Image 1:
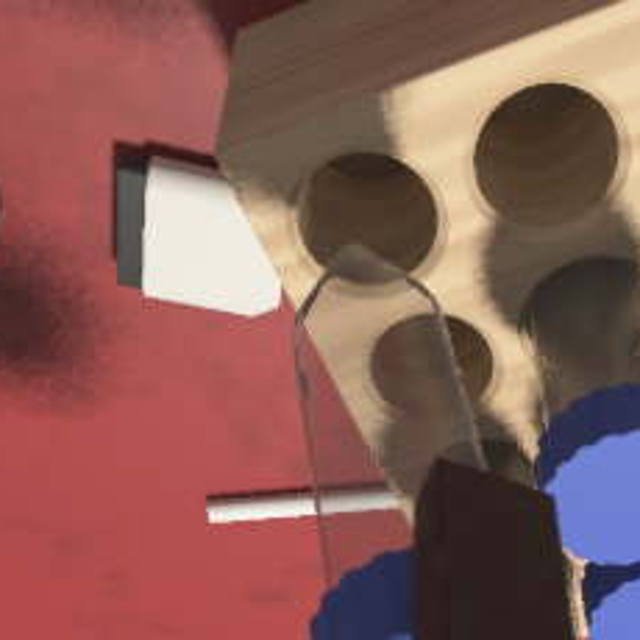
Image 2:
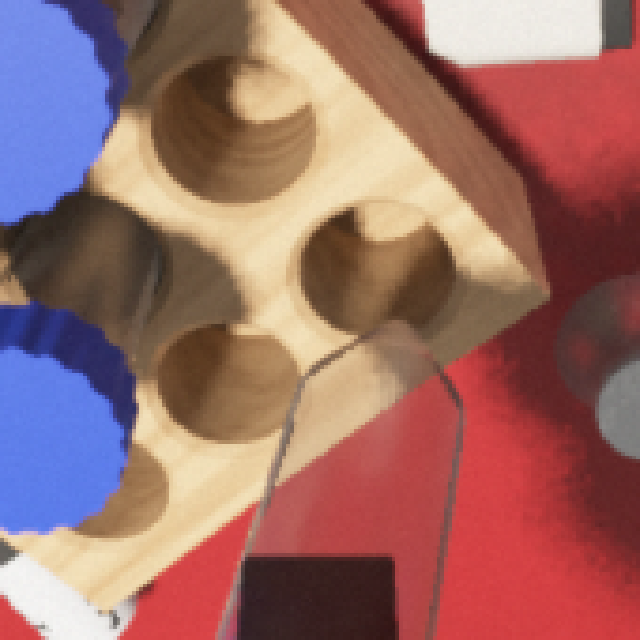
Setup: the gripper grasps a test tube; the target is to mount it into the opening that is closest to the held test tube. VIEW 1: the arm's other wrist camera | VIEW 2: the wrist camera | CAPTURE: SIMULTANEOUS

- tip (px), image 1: (353, 259)
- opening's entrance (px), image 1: (368, 227)
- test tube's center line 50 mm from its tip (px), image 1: (392, 444)
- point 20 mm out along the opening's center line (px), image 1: (367, 285)
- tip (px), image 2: (397, 337)
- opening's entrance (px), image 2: (376, 278)
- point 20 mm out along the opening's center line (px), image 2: (376, 335)
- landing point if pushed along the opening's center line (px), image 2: (396, 289)
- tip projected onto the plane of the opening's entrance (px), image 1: (354, 211)

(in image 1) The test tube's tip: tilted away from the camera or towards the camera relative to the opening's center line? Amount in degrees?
towards, 1 deg

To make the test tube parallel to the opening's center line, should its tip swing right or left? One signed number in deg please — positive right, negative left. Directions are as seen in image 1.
7

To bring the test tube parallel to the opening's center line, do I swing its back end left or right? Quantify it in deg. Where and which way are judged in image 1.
left, 7 deg

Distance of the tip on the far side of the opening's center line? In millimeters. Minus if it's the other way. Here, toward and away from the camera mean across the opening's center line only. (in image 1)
-3.1

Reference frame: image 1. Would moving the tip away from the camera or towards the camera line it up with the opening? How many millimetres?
away, 3.1 mm
